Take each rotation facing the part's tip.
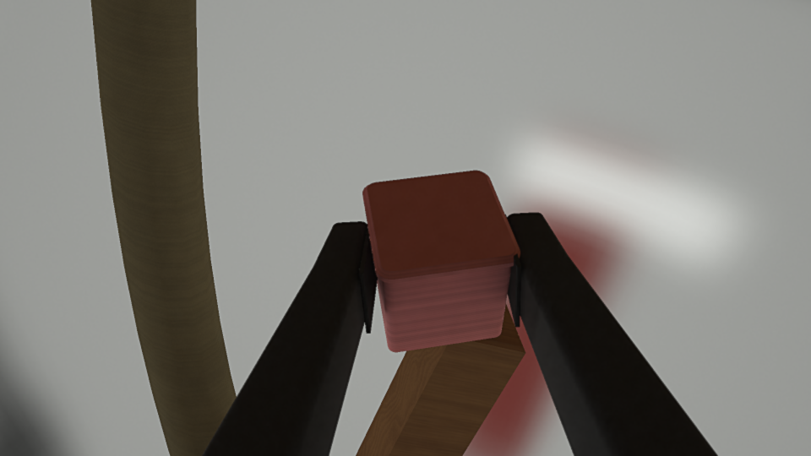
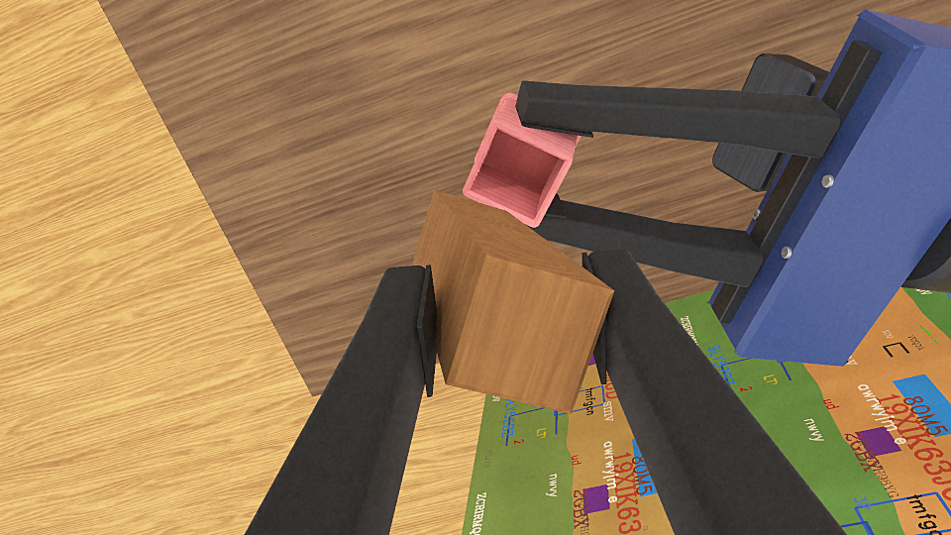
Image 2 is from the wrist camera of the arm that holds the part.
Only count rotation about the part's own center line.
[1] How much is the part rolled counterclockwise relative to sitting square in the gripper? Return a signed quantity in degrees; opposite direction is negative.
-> 22

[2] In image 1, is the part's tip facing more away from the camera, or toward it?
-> toward

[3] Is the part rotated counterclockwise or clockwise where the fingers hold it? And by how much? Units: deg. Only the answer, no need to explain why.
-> counterclockwise, 22 degrees
